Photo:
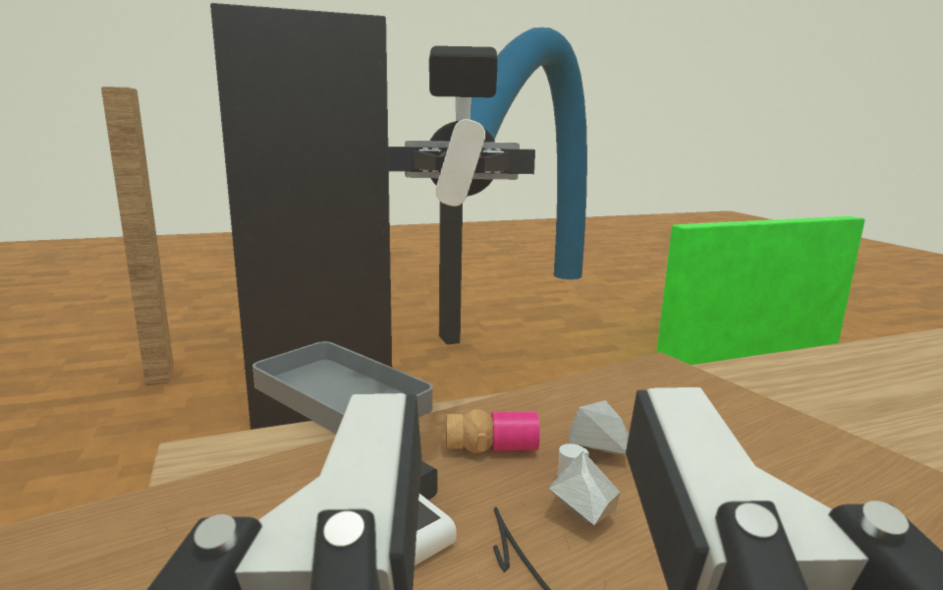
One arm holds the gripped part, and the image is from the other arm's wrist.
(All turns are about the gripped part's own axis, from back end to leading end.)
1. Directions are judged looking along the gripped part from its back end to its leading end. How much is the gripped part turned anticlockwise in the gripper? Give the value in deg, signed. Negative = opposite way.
17
